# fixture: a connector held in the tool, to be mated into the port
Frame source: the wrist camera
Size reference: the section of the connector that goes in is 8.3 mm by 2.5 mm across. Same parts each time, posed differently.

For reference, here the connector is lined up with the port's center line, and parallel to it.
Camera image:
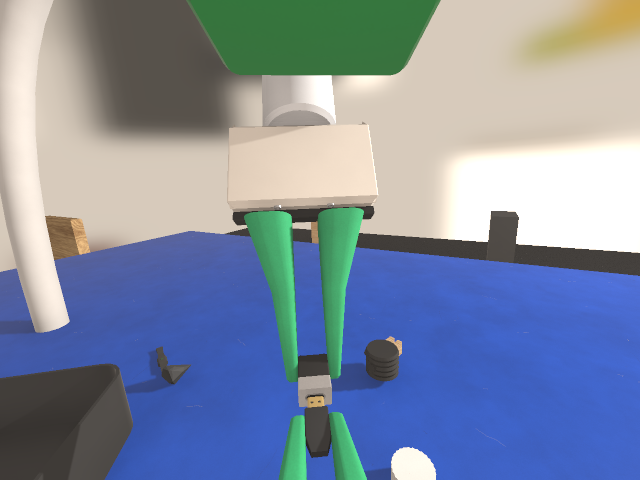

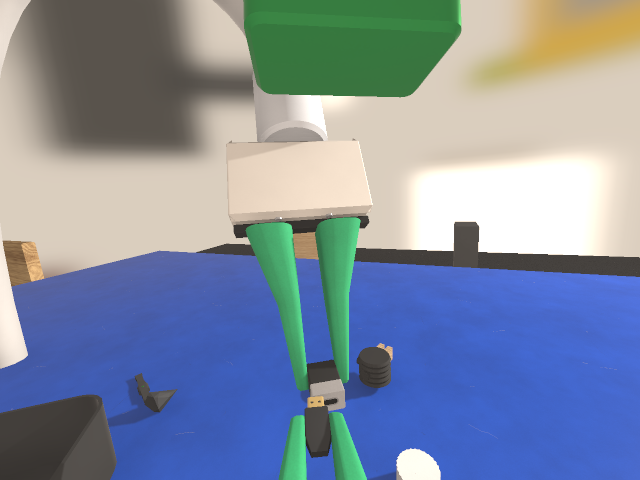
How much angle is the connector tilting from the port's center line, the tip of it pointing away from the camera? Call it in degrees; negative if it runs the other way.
-2
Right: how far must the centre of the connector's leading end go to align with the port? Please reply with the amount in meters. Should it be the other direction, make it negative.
+0.0064
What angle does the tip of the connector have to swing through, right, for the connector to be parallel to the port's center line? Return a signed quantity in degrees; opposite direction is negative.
-7
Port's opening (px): (329, 402)
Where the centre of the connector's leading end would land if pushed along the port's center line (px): (315, 397)
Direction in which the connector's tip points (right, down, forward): [-0.08, -0.30, 0.95]

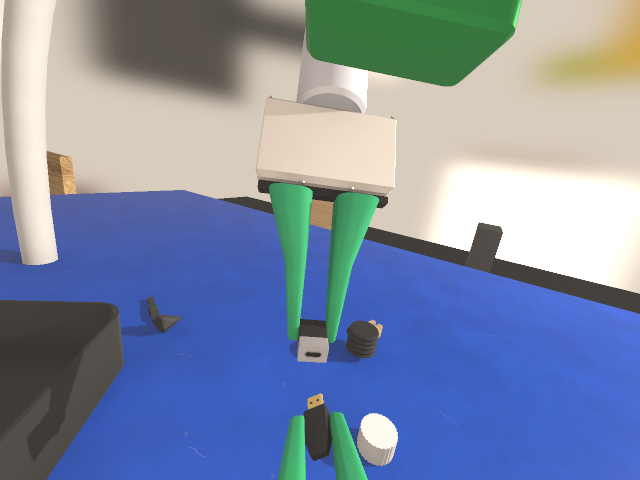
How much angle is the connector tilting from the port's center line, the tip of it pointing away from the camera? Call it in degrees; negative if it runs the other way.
0
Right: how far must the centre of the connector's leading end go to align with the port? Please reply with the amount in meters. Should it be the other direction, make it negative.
+0.0004
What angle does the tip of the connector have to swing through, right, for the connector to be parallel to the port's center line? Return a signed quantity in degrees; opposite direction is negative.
+1
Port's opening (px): (313, 354)
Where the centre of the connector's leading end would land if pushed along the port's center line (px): (312, 360)
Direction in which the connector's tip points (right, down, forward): [-0.09, -0.38, 0.92]

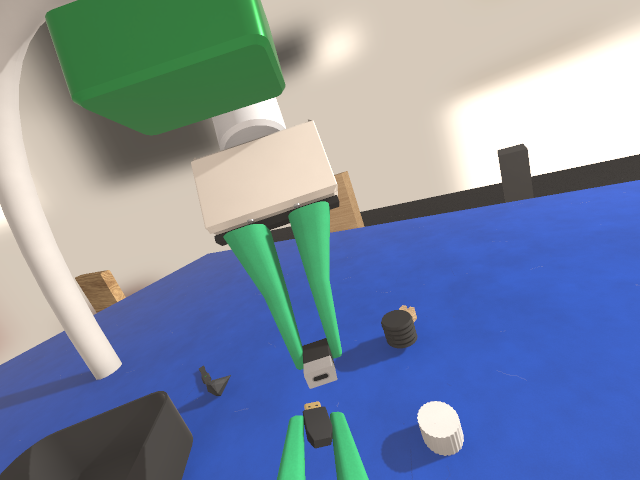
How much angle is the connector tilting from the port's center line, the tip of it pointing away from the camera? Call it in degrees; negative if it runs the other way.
+19
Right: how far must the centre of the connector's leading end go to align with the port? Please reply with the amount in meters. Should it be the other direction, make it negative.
+0.0063
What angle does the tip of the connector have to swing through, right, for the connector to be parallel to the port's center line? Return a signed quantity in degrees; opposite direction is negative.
+7
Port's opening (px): (320, 377)
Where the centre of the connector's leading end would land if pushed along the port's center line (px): (309, 376)
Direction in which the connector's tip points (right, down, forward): [-0.19, 0.01, 0.98]

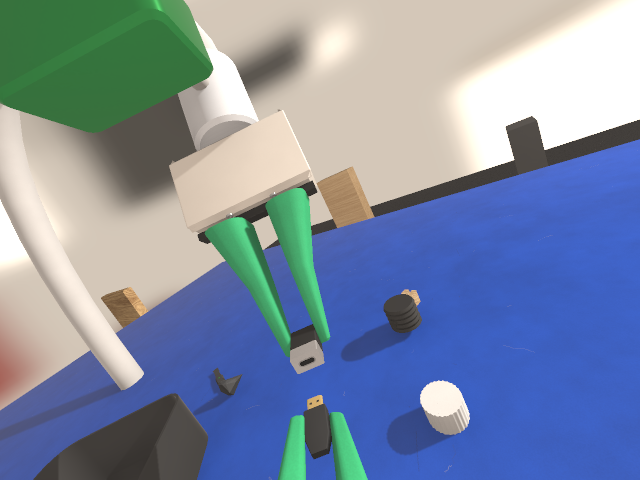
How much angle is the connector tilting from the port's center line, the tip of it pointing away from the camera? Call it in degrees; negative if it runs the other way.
+1
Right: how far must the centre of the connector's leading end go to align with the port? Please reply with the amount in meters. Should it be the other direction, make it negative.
-0.0027
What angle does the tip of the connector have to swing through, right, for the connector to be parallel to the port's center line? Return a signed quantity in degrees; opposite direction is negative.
+1
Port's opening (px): (307, 361)
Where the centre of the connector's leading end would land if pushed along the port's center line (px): (312, 368)
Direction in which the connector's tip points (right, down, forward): [-0.11, -0.30, 0.95]

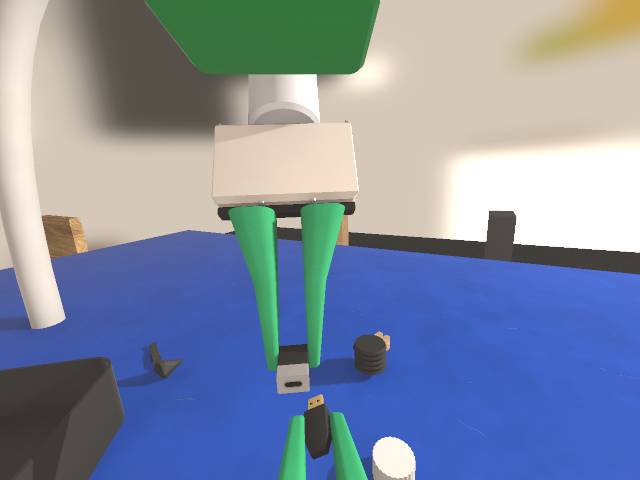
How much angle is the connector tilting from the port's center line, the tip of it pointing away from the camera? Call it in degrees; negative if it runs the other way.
0
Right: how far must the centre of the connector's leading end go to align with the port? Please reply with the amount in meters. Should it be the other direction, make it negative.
-0.0112
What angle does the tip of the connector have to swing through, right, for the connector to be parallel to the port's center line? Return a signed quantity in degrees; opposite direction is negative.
0
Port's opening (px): (293, 384)
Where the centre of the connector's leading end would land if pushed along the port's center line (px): (314, 385)
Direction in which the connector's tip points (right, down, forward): [-0.08, -0.30, 0.95]
